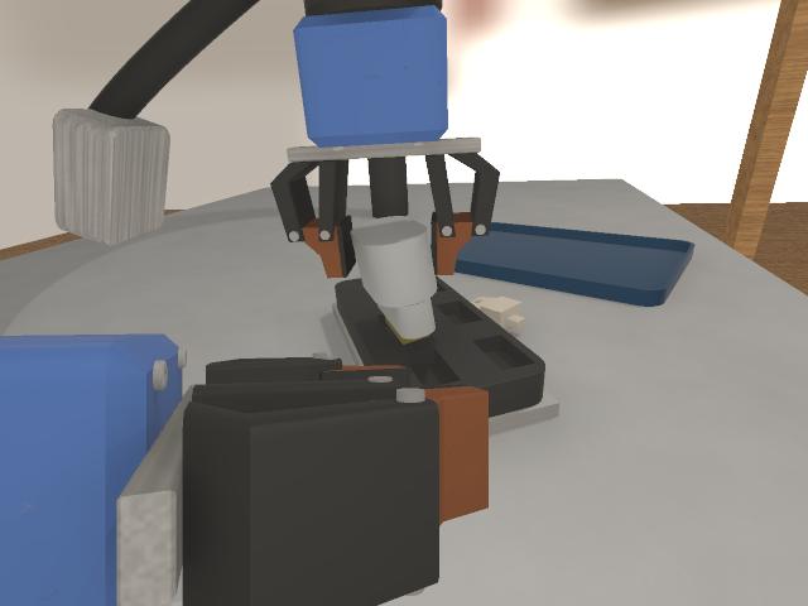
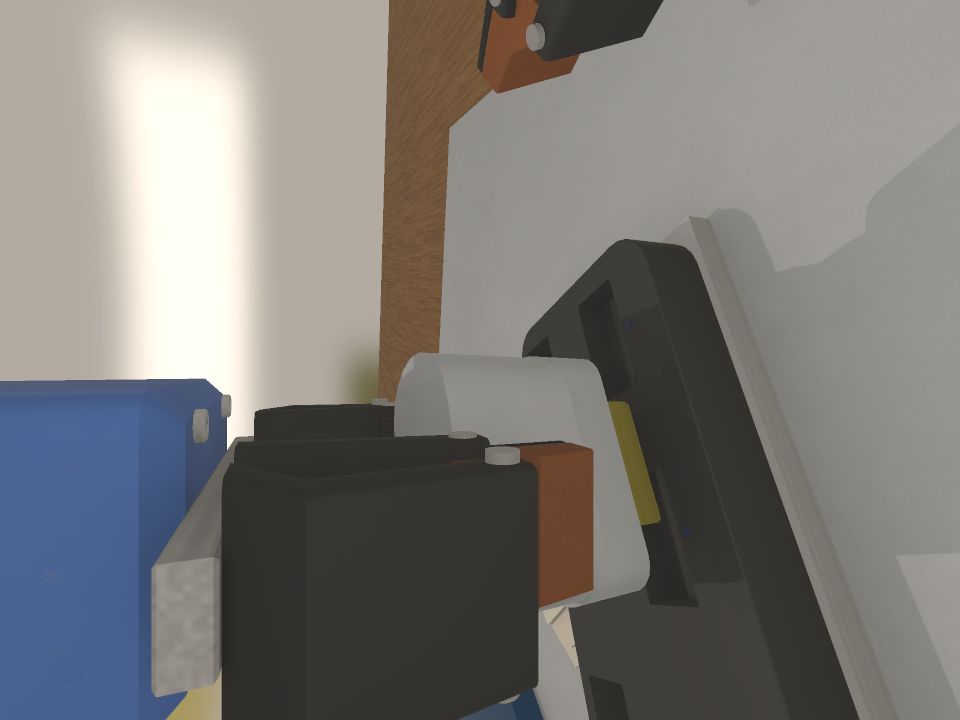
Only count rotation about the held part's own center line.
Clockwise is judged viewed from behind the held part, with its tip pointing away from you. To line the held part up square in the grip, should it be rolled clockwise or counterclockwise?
clockwise
